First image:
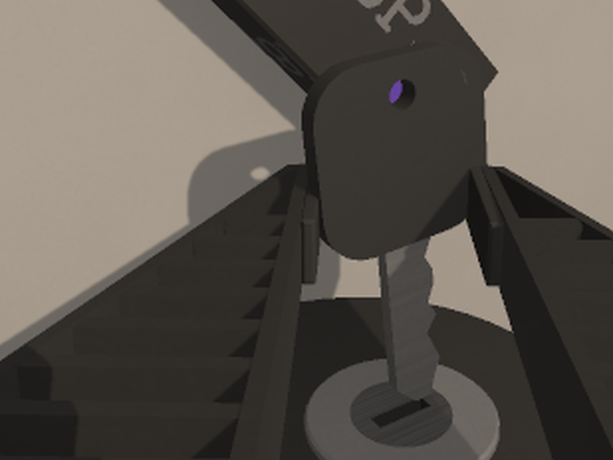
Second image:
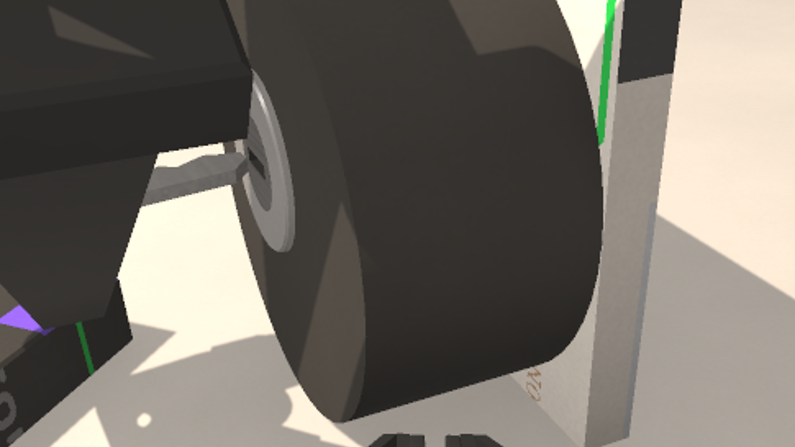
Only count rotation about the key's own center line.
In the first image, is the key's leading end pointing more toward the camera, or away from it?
away
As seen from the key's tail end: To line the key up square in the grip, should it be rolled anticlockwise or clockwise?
clockwise
